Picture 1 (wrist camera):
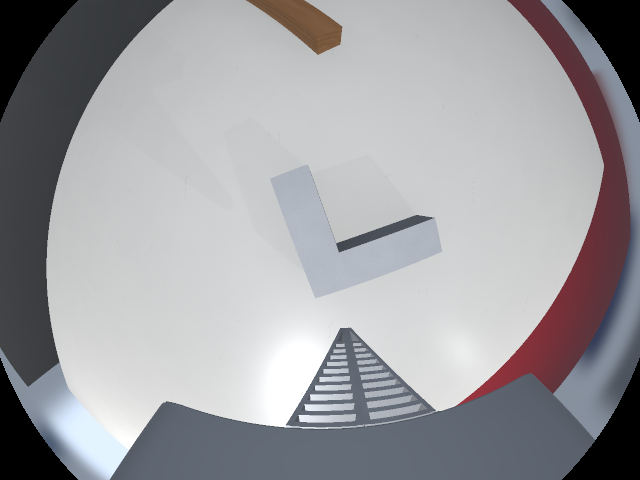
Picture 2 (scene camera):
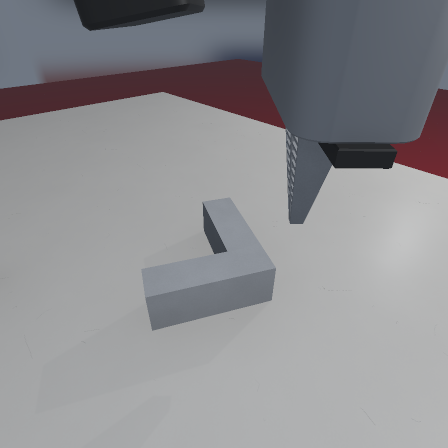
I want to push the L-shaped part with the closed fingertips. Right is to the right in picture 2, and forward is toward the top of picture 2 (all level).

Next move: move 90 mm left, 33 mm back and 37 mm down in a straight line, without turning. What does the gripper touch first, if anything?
The L-shaped part
